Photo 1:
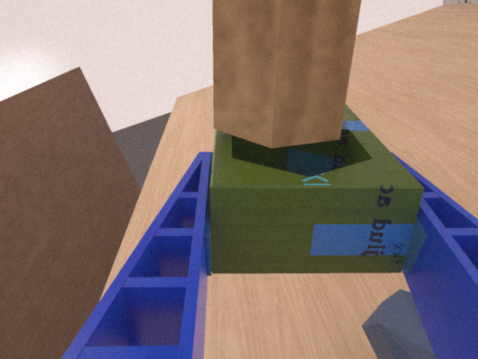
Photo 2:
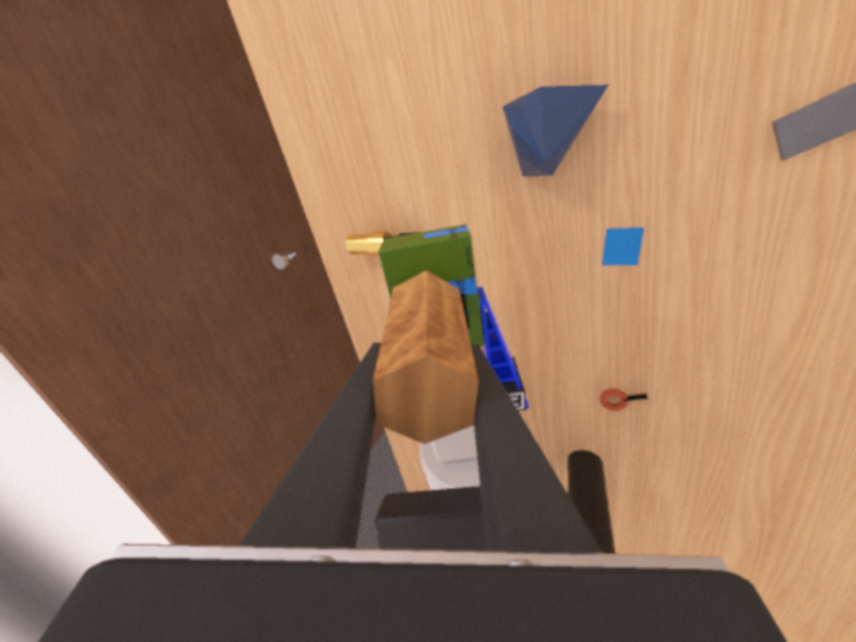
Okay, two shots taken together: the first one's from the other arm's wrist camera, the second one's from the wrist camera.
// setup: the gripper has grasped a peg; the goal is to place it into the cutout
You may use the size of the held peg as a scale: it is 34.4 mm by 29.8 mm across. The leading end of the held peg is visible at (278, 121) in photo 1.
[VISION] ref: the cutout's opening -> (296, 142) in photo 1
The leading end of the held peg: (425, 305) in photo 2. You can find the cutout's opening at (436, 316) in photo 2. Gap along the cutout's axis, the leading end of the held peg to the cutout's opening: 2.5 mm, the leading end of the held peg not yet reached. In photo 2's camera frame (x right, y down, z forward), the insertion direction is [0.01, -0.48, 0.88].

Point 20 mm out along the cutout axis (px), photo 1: (304, 56)
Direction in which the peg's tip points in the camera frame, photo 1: [-0.02, 0.88, 0.47]
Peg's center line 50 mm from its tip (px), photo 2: (425, 371)
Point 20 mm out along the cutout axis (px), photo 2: (436, 337)
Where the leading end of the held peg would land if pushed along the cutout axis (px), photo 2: (425, 303)
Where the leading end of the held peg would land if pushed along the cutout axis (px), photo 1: (277, 131)
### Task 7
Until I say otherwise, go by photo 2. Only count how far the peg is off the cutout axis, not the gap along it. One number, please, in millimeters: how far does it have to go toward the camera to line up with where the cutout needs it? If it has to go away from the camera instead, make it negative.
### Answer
-7.1 mm
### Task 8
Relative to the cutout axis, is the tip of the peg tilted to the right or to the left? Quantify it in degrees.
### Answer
Left, 1 deg
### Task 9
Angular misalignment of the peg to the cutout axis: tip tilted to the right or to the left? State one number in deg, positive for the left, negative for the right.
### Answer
1
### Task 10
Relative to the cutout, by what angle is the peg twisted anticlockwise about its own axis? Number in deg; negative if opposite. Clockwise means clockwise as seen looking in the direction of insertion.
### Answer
-11
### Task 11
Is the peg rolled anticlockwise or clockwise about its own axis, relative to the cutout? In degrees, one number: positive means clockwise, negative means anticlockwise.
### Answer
11
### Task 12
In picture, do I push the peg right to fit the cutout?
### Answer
Yes
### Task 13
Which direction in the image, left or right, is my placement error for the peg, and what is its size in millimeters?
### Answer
Left, 4.9 mm
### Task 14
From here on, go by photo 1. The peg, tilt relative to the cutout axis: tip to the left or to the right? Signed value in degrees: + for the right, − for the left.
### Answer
-1
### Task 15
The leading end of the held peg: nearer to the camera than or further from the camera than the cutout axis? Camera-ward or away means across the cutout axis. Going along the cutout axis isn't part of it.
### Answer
Further
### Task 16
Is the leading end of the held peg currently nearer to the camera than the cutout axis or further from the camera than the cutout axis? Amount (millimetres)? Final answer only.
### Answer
Further, 7.2 mm
